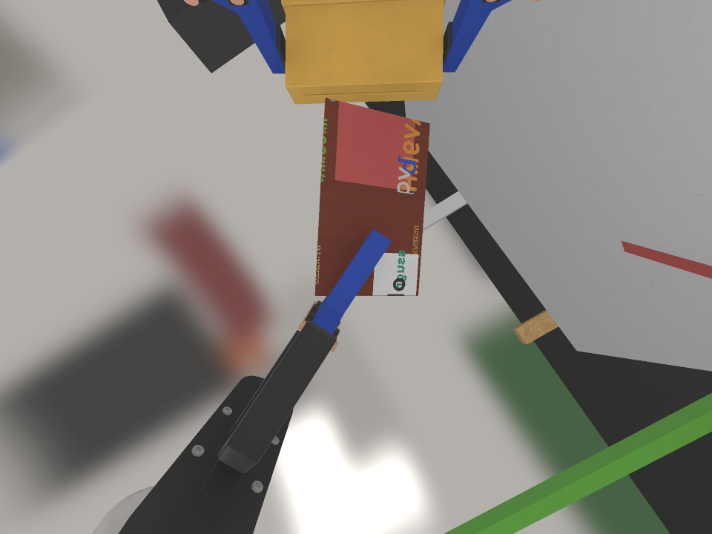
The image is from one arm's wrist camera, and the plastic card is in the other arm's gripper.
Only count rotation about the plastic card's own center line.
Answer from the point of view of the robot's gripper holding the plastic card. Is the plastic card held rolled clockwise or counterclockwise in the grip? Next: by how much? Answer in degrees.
Clockwise, 21.0°
